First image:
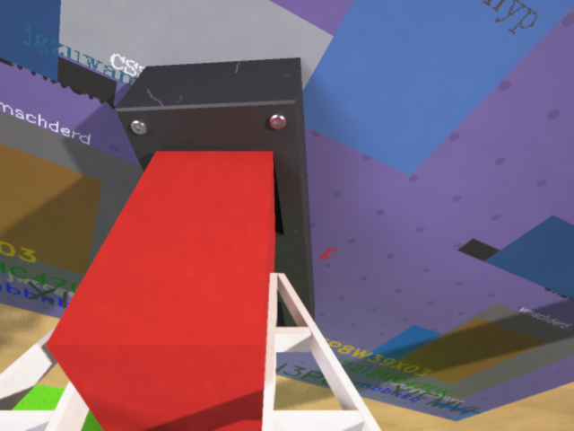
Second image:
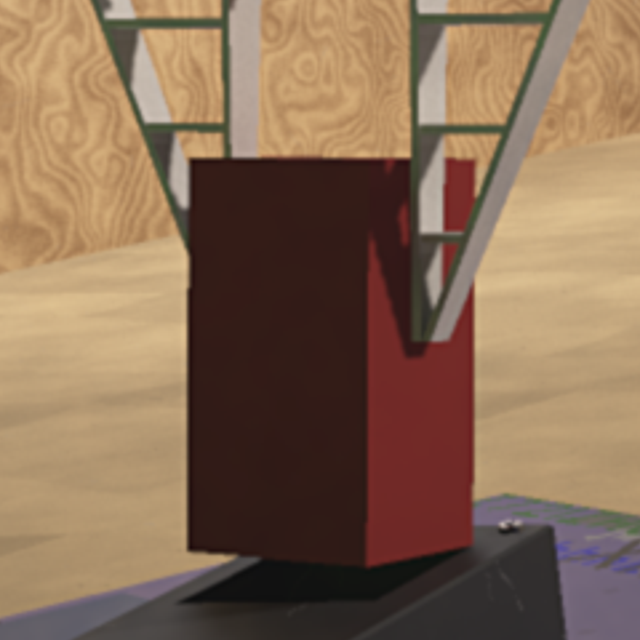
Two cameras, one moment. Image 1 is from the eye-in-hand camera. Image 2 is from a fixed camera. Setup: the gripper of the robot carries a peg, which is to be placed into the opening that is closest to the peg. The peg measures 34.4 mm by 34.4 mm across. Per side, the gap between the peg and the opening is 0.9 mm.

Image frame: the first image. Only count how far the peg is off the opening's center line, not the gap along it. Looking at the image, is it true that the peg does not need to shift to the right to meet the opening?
No
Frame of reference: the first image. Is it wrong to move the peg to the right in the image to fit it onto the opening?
No
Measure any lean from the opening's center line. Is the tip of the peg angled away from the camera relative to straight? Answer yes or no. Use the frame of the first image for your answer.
yes
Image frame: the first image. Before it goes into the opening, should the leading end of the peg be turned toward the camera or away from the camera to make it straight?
toward
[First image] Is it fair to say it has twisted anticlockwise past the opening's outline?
No
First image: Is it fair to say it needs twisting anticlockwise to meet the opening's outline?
Yes
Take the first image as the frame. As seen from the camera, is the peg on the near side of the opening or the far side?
near
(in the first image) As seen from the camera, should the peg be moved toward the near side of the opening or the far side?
far
